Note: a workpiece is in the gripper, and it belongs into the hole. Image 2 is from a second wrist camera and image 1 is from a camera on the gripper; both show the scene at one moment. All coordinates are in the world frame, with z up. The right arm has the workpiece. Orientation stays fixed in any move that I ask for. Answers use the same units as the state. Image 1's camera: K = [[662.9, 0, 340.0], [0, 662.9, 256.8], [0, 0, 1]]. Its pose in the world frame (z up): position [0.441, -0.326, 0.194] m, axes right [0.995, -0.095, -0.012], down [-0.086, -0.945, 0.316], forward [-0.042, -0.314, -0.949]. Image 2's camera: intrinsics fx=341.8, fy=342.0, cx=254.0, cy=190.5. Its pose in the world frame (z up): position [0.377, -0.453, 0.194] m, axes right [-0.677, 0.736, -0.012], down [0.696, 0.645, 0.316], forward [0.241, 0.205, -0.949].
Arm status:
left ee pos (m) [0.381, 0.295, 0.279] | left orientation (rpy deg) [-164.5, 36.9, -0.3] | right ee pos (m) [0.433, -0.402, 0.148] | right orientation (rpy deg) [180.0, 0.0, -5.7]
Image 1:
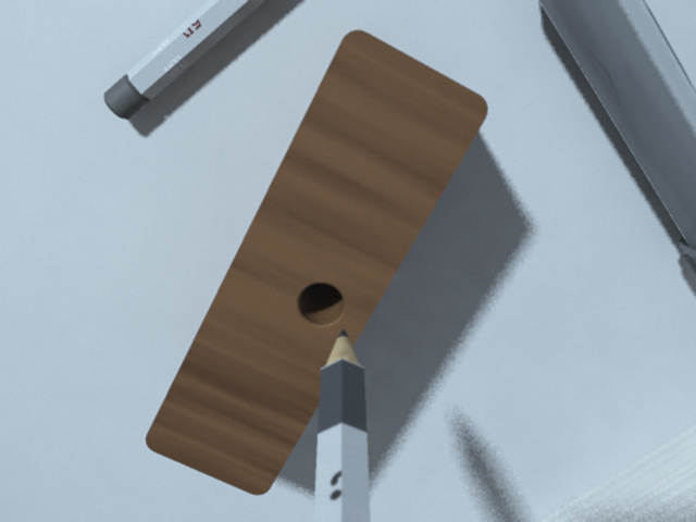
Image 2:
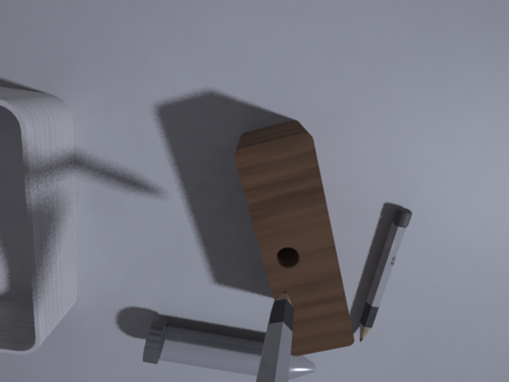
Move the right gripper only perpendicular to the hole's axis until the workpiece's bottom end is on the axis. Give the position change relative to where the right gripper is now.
[-0.006, -0.002, 0.000]
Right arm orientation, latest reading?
[180.0, 0.0, -5.7]
